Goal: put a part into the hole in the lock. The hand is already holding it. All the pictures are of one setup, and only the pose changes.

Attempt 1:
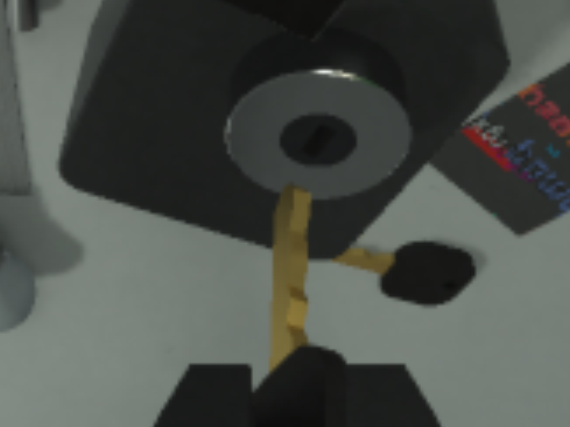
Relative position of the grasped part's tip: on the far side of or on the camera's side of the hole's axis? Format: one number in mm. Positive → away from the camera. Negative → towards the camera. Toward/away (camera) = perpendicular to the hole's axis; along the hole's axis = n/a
-3.6
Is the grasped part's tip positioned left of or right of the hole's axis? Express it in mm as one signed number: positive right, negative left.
-4.1
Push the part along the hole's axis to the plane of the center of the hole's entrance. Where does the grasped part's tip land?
[293, 126]

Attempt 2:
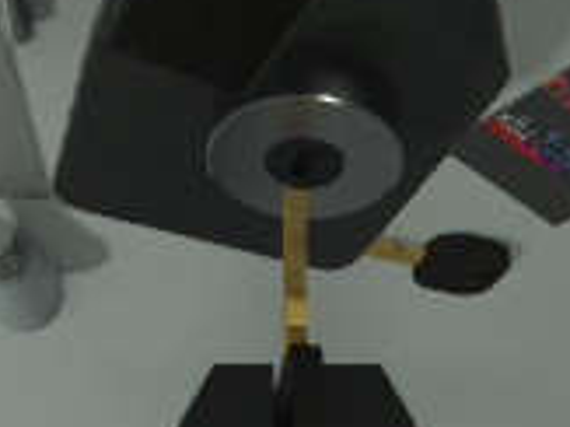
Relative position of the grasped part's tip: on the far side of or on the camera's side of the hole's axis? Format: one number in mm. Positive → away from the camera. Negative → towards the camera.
-0.5
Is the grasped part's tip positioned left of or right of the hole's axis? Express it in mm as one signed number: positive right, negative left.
-1.3
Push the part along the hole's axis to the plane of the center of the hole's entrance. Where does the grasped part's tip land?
[296, 161]

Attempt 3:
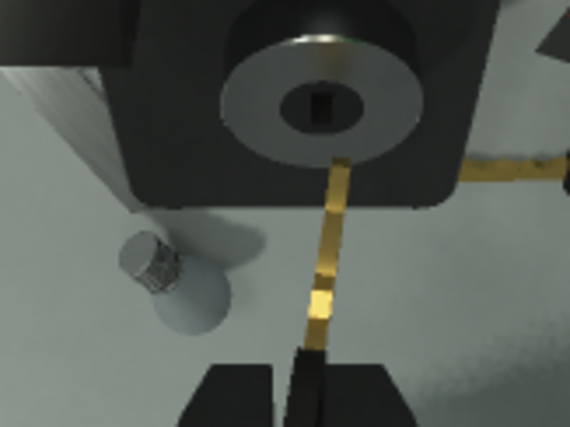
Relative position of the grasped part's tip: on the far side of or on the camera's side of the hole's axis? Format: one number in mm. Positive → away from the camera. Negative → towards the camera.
1.6
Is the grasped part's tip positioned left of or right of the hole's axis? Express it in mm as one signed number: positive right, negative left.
2.9
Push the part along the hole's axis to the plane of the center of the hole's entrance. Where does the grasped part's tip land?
[340, 115]

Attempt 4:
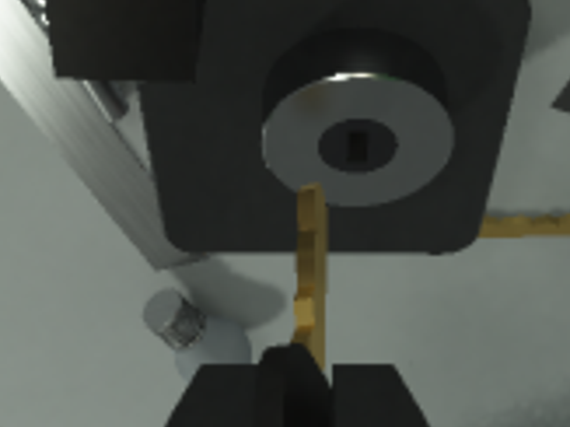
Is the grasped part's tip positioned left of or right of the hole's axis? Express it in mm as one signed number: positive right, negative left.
-7.4
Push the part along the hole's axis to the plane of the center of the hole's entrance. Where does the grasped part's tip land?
[312, 147]

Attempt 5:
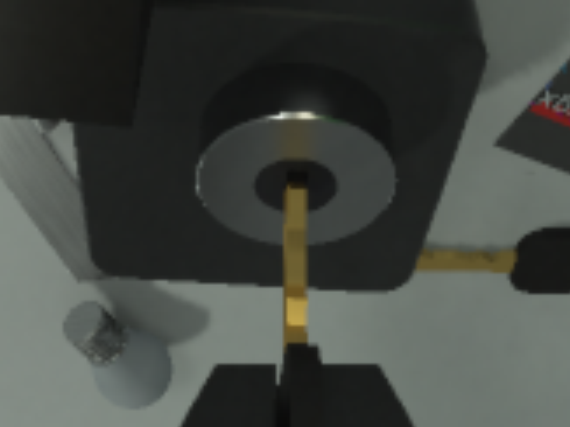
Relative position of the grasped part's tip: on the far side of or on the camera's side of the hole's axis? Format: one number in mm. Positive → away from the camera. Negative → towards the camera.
0.0
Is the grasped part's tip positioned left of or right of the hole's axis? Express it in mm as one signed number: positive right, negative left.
-0.1
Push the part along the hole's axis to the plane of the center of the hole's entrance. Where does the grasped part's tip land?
[295, 186]

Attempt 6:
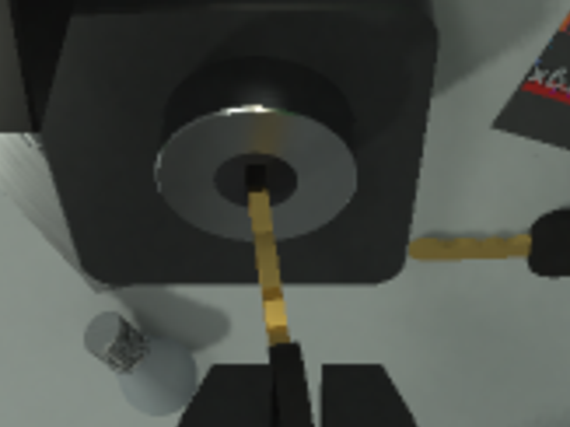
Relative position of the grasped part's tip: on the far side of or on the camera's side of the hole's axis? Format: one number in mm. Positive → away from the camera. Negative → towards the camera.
1.9
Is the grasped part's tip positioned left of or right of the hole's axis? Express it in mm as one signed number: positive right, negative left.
0.2
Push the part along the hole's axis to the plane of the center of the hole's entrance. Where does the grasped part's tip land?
[257, 189]

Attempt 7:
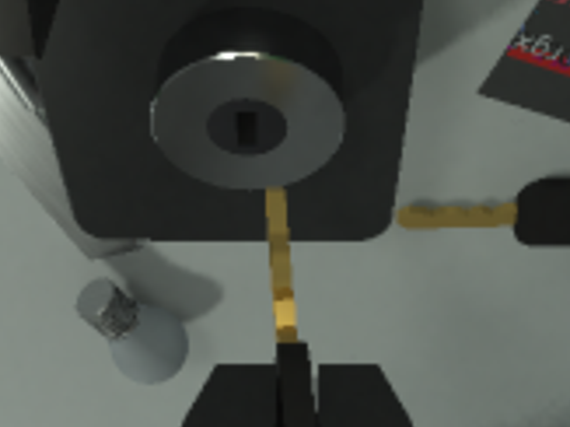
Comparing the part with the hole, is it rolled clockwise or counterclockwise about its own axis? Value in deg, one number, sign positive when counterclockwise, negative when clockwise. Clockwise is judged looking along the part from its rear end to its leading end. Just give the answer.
-1
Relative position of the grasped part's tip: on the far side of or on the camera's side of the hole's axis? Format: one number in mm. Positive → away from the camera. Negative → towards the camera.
4.0
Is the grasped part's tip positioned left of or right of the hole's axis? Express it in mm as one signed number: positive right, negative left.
4.7
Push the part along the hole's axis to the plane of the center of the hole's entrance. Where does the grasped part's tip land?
[275, 145]

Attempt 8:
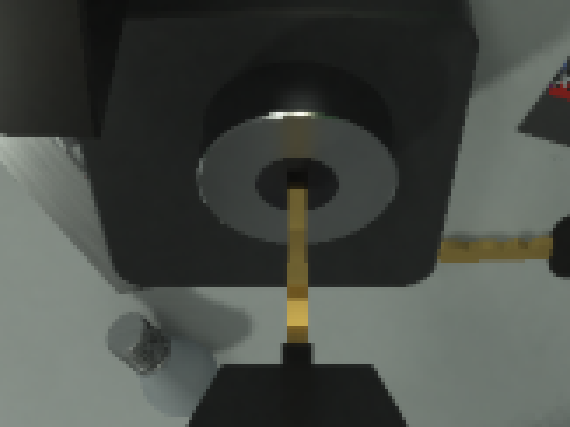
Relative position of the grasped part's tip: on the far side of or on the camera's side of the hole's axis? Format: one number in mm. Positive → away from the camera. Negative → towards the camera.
0.0
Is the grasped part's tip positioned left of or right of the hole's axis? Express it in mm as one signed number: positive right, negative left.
0.0
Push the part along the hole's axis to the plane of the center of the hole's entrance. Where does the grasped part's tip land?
[297, 184]
